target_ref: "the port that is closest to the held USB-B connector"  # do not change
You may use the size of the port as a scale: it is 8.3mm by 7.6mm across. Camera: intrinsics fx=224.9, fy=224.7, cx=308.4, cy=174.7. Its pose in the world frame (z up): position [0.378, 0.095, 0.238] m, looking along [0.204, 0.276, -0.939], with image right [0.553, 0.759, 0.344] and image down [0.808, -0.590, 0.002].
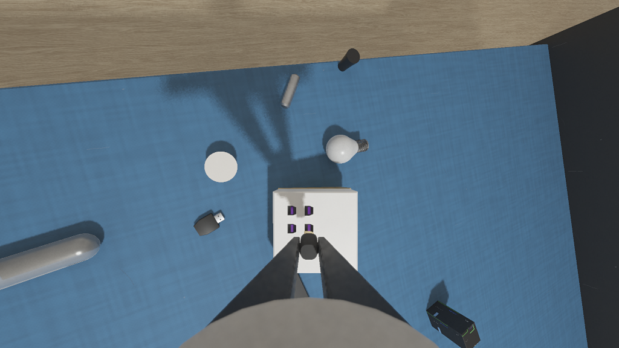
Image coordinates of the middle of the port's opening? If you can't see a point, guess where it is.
(309, 228)
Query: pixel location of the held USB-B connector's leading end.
(308, 236)
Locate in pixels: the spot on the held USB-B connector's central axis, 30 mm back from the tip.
(308, 249)
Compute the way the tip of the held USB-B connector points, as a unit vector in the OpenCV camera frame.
[0.00, 0.00, 1.00]
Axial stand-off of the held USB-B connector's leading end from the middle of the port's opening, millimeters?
Unclear from nearly end-on: about 14 to 34 mm. A side view would settle it.
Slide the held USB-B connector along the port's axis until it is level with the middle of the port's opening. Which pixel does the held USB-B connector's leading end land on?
(308, 229)
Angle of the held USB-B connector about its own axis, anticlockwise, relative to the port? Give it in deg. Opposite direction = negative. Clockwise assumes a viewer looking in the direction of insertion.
0
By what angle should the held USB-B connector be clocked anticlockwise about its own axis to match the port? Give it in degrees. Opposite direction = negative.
0
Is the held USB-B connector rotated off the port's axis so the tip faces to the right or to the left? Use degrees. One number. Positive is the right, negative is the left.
0
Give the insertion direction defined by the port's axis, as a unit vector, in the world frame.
[0.20, 0.28, -0.94]
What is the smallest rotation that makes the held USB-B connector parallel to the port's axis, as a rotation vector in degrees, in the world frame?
[0, 0, 0]
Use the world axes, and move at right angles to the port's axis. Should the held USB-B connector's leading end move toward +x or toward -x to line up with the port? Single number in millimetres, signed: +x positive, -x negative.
-1
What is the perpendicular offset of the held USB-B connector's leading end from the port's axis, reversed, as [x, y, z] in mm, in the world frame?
[-0.7, 0.6, 0.0]
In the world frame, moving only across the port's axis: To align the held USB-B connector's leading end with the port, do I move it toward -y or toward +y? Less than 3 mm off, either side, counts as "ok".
ok
